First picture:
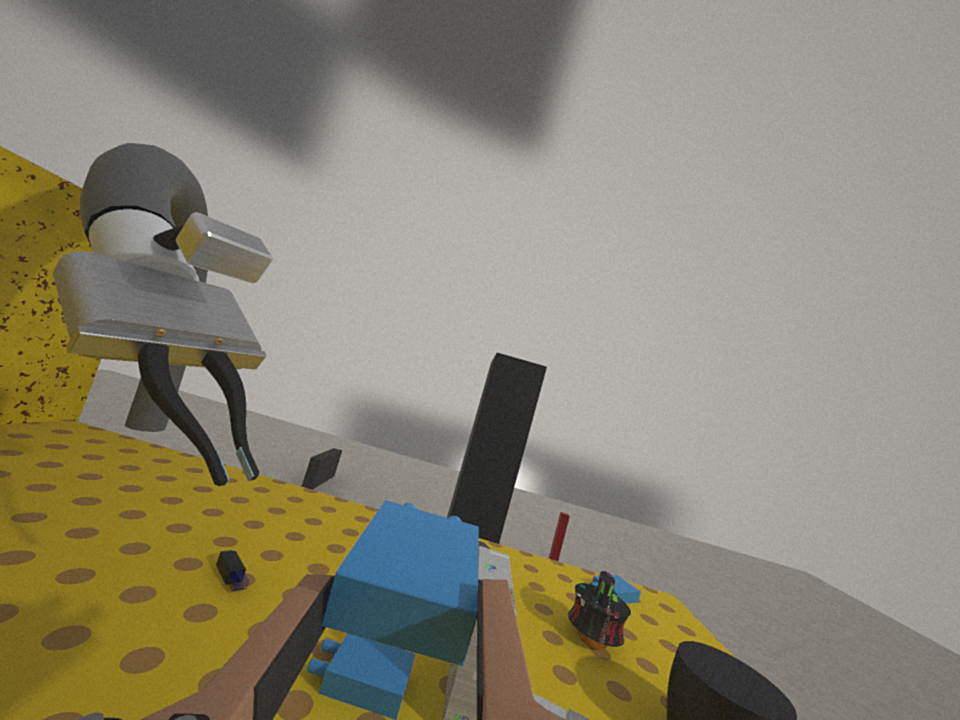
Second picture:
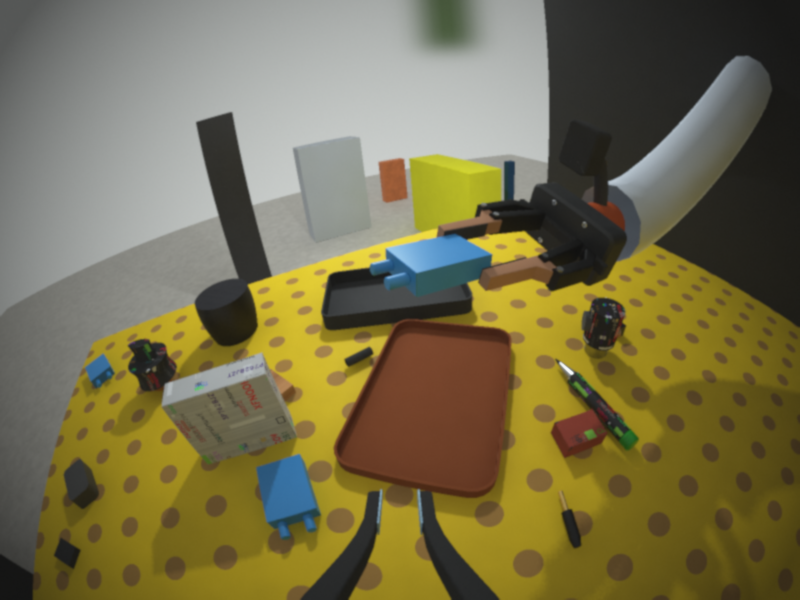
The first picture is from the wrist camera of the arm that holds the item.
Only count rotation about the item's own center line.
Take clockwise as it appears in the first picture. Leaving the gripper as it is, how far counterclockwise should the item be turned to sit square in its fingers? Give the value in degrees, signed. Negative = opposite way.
+14

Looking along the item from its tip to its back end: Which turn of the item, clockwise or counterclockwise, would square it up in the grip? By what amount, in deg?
Clockwise, 14°

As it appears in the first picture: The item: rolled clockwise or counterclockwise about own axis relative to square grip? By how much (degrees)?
Clockwise, 14°
